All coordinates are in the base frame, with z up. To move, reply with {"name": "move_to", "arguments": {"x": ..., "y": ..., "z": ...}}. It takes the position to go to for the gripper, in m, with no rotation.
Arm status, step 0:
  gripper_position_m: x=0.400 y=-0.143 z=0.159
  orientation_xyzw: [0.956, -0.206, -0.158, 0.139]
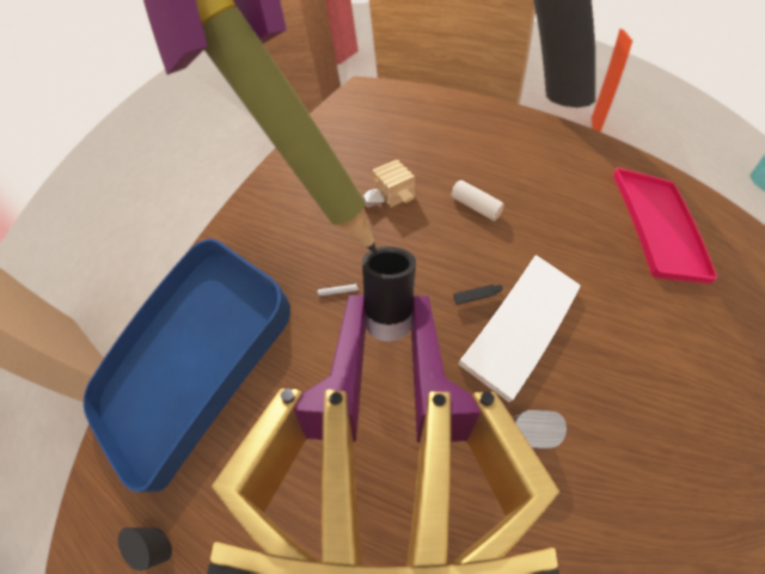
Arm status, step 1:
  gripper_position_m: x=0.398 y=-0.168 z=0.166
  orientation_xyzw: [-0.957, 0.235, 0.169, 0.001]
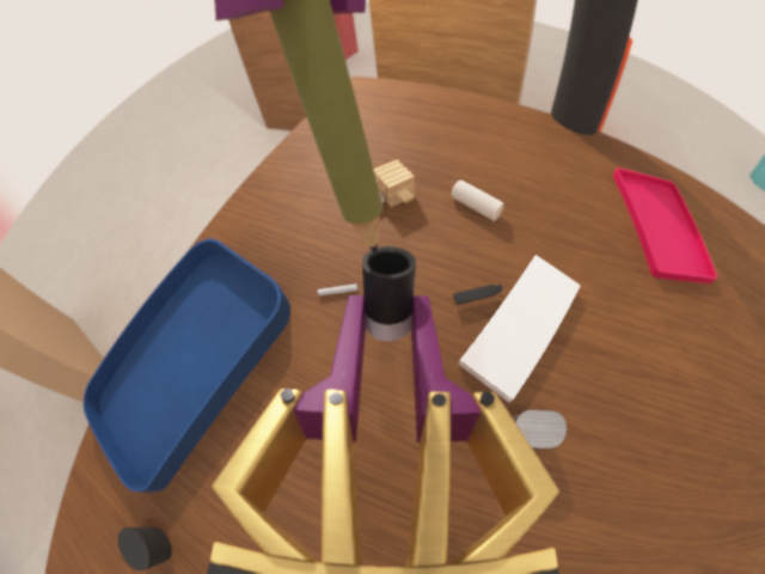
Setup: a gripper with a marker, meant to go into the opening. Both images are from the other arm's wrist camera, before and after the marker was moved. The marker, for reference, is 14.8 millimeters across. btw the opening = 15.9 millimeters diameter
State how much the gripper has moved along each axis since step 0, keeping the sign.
x=-0.002 y=-0.025 z=0.007
